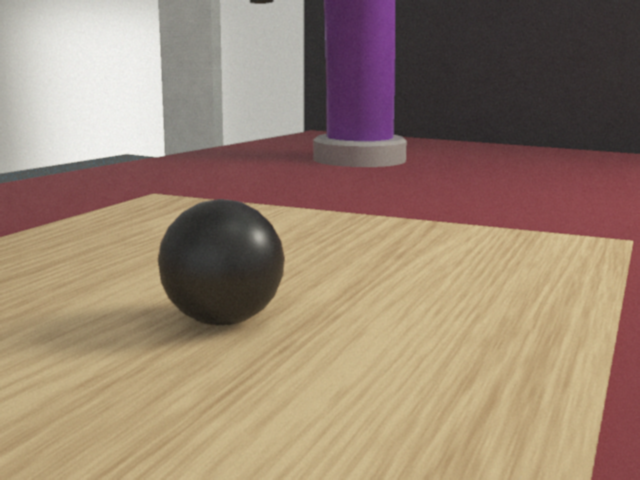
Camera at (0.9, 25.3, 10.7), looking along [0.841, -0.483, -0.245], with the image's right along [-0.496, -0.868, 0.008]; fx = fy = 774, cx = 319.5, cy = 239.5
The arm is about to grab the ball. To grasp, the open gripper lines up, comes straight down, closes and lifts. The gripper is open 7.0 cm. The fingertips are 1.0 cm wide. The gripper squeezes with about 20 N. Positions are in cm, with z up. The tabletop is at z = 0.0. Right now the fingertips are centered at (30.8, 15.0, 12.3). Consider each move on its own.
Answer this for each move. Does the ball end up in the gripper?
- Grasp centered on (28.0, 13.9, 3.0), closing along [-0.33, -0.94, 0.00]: Yes
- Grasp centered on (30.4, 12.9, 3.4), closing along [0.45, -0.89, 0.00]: No
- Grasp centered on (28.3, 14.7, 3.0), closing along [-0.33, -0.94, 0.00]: Yes
